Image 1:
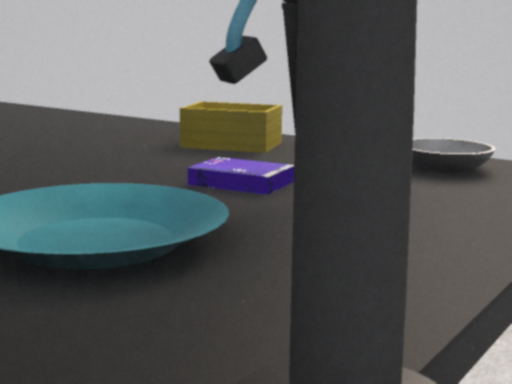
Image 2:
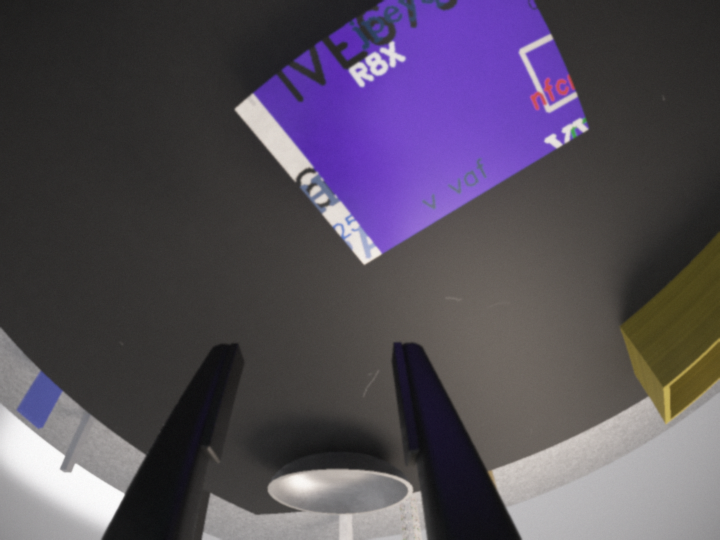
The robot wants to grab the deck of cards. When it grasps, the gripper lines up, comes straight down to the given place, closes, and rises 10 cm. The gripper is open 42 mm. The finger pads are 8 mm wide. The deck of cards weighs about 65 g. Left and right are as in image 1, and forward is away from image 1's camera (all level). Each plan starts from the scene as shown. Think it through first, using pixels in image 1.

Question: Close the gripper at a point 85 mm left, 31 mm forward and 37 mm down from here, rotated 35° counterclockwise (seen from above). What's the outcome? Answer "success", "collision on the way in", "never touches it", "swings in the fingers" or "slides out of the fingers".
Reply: Open fingertips: (206, 169) and (244, 173)
Their height above the table: 5 mm
Way in: a finger hits the deck of cards at (246, 161).
Answer: collision on the way in

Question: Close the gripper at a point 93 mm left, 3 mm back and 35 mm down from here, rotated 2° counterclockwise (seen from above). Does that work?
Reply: Open fingertips: (204, 172) and (226, 180)
Their height above the table: 7 mm
Way in: a finger hits the deck of cards at (229, 170).
Answer: No
